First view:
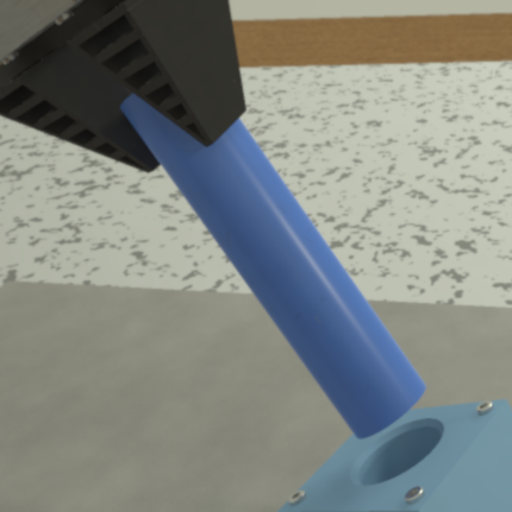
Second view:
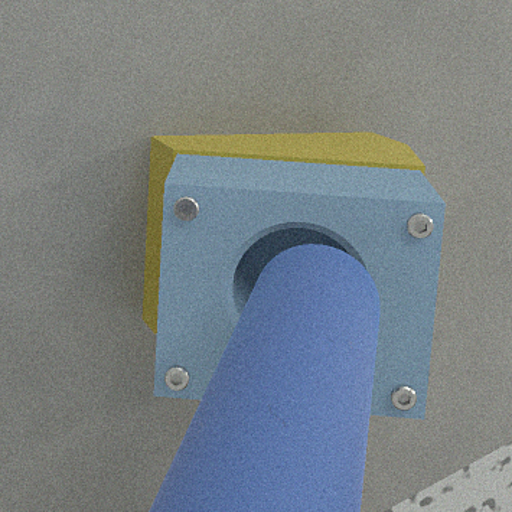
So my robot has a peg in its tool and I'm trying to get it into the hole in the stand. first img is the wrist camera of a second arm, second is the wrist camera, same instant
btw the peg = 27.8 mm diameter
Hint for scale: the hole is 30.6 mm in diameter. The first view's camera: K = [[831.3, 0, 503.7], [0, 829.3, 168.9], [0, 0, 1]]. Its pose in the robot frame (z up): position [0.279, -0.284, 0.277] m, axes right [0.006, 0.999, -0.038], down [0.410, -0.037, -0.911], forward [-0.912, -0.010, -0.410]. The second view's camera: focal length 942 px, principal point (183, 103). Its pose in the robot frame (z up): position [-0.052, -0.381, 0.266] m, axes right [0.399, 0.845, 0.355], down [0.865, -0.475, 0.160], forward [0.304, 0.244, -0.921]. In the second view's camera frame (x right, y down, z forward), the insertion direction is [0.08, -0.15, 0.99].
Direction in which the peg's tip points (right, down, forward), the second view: [0.24, -0.17, 0.96]
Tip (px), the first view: (390, 410)
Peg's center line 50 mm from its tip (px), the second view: (285, 413)
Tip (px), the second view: (316, 304)
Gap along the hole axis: 13.8 mm
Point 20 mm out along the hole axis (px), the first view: (370, 399)
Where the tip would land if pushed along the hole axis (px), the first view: (408, 444)
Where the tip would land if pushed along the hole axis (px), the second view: (312, 283)
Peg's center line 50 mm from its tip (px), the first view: (304, 287)
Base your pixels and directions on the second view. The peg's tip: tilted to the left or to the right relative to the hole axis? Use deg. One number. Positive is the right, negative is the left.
9
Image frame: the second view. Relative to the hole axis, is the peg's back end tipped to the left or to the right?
Left
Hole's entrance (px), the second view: (297, 293)
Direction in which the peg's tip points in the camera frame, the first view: [0.55, 0.83, 0.11]
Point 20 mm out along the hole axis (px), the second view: (300, 325)
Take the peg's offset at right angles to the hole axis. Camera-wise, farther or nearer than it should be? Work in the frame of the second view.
Nearer
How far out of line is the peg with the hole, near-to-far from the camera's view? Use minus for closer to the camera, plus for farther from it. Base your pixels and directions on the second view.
-1.9 mm
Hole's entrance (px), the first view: (397, 450)
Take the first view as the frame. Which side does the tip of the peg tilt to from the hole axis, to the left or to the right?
Right
